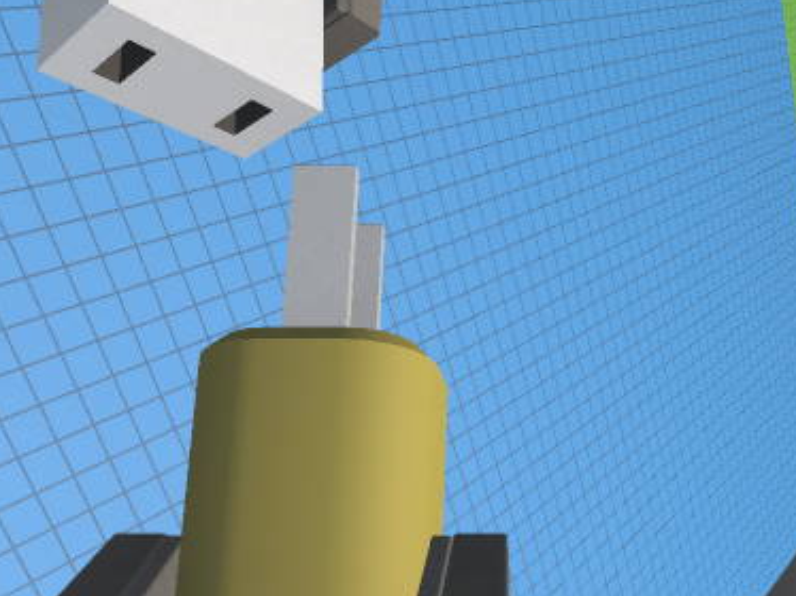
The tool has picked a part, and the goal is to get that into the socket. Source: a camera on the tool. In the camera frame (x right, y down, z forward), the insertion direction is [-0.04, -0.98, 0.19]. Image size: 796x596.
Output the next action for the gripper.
Swing the part's rear end 3 deg right, pivoting on its tip. Twist it 38 deg counterclockwise, as seen from its rear end. Shift the part 15.9 mm left and 3.5 mm toward the camera. Then push it straight in.
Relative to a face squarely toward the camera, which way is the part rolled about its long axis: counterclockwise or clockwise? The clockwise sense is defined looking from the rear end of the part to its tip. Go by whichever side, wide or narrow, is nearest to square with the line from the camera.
counterclockwise
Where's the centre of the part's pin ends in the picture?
[342, 197]
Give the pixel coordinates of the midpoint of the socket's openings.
[186, 91]
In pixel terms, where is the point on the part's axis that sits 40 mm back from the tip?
[319, 562]
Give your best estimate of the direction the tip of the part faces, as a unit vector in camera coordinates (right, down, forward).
[0.00, -0.97, 0.23]
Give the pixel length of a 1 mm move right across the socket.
10.8
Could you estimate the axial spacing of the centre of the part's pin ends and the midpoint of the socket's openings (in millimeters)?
7.9 mm
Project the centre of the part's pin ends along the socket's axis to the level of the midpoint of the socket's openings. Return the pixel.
[343, 132]
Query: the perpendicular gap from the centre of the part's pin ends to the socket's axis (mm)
16.3 mm
